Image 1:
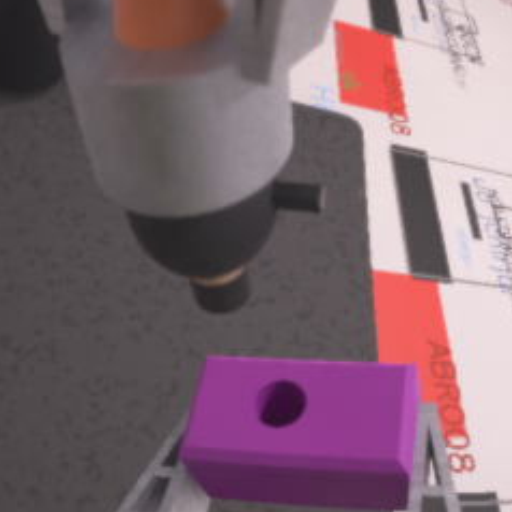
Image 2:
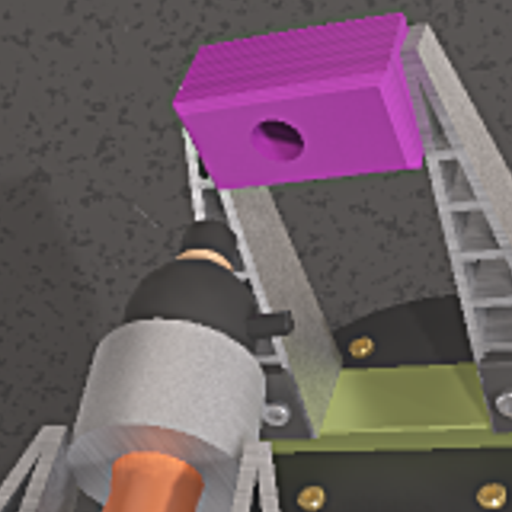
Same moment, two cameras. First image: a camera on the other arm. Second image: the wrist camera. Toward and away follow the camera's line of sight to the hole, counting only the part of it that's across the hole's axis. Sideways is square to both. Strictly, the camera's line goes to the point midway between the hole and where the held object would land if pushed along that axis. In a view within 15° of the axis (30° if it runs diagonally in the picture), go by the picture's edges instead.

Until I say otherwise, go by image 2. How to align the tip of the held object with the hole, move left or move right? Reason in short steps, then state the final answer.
Tip at (211, 238), hole at (277, 141)
Gap along the axis ≈ 22.3 mm
Pushed straight in, it lands at (252, 130)
Its miss has a component of 26.5 px left
Scale that way ≈ 6.78 px/mm
Offset = 26.5 / 6.78 = 3.9 mm
Answer: right
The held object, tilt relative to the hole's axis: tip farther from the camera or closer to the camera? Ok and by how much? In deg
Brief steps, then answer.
If it were straight, the held object would be seen about 50° from end-on
It's seen about 46° from end-on
Its rear end leans 50 - 46 = 4° closer to the camera, so its tip points farther from the camera
Answer: farther, 4°
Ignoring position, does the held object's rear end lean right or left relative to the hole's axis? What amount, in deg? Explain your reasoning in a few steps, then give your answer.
Tip at (211, 238)
30 mm back along its center line: (169, 423)
If it were straight, that would be at (143, 425)
The difference has a component of 24.1 px right
At about 8.71 px/mm, that's 24.1 / 8.71 = 2.8 mm
Its rear end leans asin(2.8 / 30) = 5° that way, so its tip points left
Answer: right, 5°
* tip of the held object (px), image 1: (222, 291)
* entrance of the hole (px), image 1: (279, 403)
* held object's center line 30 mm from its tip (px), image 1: (182, 88)
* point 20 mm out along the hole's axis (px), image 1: (244, 319)
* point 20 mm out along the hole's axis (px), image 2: (242, 238)
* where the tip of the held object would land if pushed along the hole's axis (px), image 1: (263, 387)
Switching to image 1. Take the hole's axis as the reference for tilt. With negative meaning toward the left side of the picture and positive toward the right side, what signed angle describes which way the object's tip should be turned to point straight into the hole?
+6°
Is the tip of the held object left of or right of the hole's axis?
left
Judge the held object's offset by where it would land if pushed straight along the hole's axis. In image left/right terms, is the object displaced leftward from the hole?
Yes
